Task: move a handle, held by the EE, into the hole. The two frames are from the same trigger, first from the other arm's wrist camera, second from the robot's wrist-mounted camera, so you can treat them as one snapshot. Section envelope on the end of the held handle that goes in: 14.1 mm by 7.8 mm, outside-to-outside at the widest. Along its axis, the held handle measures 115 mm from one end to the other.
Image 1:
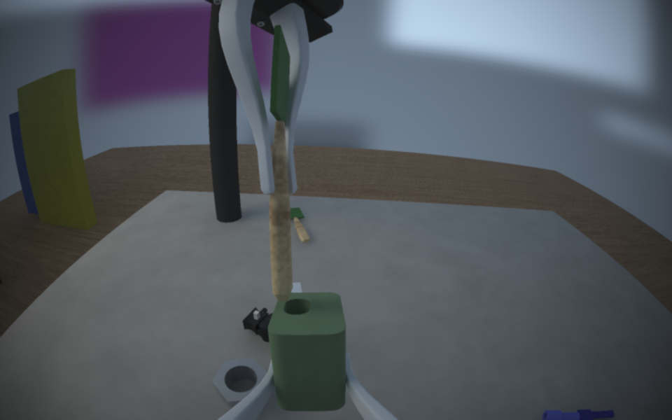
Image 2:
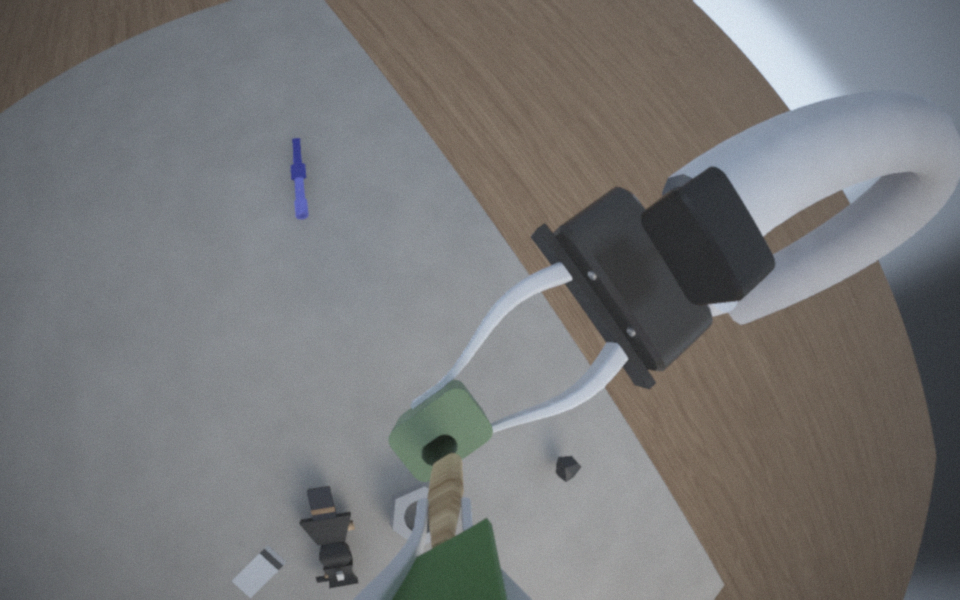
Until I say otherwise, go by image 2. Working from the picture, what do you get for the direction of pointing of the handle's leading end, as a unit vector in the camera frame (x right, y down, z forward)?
[-0.05, 0.08, 1.00]
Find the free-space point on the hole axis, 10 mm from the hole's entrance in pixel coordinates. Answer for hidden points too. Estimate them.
(439, 456)
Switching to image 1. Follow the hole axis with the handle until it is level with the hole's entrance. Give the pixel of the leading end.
(284, 306)
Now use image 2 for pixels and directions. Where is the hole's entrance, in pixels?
(439, 450)
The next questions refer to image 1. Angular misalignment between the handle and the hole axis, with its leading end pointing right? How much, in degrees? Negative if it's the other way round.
0
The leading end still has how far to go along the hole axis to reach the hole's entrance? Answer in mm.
3.8 mm
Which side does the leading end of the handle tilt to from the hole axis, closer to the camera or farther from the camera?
closer
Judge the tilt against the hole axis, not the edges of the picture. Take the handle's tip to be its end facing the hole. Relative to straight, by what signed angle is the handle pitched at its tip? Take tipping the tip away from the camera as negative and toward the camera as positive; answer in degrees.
+2°
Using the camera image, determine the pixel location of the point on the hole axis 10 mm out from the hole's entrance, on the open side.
(296, 285)
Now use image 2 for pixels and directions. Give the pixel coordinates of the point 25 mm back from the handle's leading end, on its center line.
(446, 482)
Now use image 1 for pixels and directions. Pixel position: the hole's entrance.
(297, 306)
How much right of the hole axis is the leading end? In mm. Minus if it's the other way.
-5.8
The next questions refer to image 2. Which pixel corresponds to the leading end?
(447, 462)
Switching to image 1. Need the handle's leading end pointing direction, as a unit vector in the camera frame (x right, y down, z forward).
[0.01, 1.00, 0.04]
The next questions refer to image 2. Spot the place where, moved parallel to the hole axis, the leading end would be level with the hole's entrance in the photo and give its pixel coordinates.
(447, 460)
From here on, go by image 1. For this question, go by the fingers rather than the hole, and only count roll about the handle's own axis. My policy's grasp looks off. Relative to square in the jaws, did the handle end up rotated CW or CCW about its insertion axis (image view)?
CCW
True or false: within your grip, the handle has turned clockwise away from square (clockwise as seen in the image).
False
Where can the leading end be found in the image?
(283, 298)
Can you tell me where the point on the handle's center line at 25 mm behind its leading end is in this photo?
(280, 241)
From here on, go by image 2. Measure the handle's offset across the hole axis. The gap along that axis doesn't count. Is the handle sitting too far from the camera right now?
Yes
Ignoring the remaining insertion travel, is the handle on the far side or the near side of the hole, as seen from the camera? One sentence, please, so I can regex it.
It is on the far side.
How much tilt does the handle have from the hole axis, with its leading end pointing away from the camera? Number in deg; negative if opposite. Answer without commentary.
-1
